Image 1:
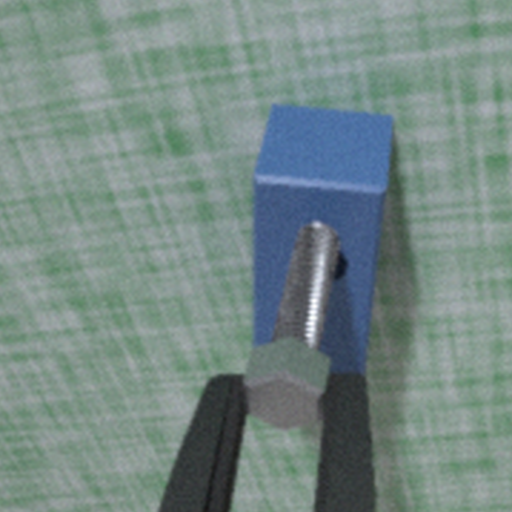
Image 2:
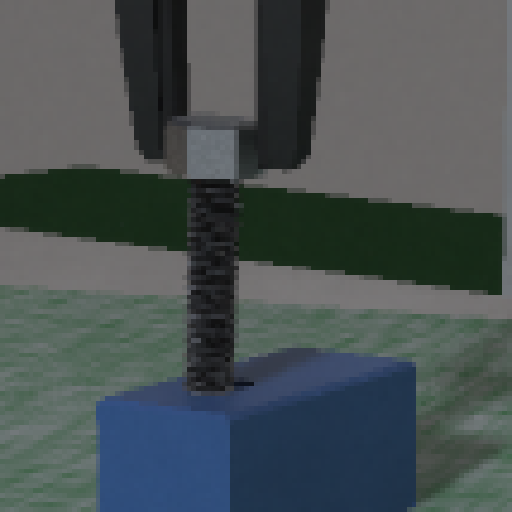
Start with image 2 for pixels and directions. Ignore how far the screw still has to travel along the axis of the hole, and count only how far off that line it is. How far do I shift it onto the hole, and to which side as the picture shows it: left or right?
2.4 mm to the right
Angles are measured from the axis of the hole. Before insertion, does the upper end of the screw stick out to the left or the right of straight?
right
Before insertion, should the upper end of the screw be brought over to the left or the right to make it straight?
left
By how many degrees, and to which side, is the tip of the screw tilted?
2° to the left
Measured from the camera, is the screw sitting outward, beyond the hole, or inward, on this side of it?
Inward
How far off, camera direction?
6.1 mm too close to the camera.
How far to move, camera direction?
6.1 mm away from the camera.
